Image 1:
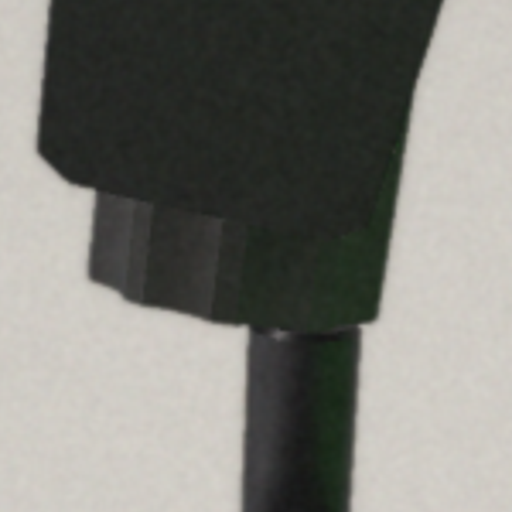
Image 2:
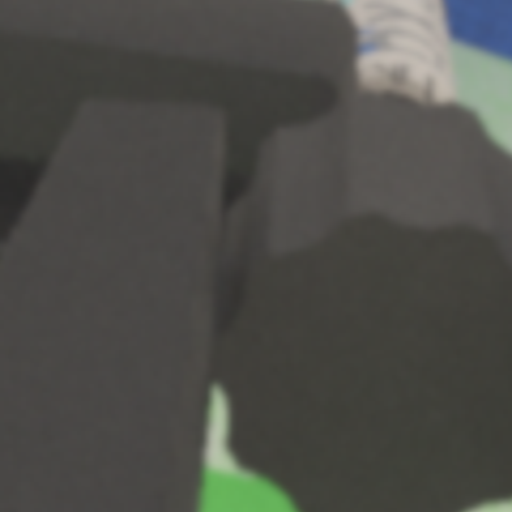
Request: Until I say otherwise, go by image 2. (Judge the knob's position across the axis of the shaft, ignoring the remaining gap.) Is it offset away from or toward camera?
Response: Toward
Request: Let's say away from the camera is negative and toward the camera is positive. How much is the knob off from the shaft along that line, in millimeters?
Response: +4.0 mm
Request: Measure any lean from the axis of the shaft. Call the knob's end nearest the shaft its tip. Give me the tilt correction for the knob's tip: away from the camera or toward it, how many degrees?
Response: Away from the camera, 5°
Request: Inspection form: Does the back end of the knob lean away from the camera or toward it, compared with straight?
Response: The back end leans 5° away from the camera.
